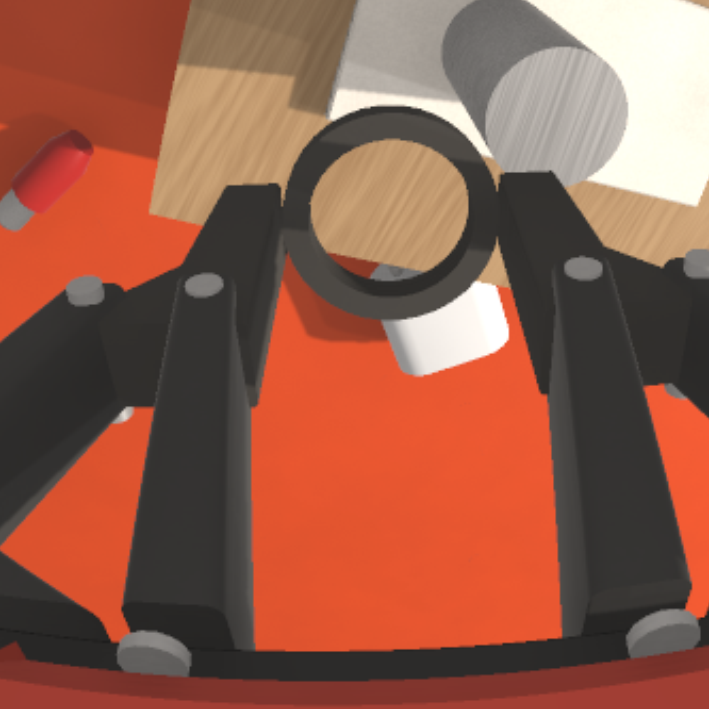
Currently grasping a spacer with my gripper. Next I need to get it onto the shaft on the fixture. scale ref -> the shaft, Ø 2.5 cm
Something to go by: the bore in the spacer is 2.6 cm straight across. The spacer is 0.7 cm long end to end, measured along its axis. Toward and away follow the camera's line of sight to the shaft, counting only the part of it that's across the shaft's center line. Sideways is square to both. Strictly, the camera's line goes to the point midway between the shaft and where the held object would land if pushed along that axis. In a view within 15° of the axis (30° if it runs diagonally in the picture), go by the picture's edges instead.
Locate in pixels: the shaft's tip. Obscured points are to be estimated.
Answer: [558, 120]

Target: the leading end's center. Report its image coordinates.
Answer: [389, 207]

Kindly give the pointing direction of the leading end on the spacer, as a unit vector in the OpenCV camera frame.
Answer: [-0.03, -0.25, 0.97]

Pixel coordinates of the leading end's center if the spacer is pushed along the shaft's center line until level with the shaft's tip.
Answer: [388, 200]

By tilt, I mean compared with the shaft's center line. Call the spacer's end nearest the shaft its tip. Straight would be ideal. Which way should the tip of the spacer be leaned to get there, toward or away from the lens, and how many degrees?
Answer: Toward the lens, 9°

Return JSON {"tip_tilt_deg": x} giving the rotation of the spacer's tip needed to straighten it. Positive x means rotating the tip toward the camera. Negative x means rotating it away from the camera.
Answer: {"tip_tilt_deg": 9}

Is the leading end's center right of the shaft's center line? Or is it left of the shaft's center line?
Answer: left

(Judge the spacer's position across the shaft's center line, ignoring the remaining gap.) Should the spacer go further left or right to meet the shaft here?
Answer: right
